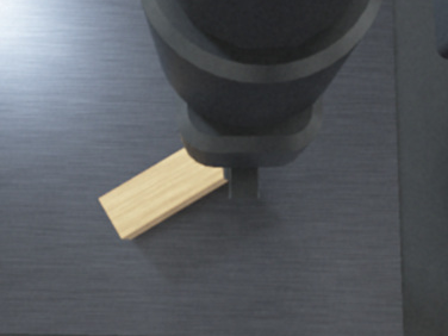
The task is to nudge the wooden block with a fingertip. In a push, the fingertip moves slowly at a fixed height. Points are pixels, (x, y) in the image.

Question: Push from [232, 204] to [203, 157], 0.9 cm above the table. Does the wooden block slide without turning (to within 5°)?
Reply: No.
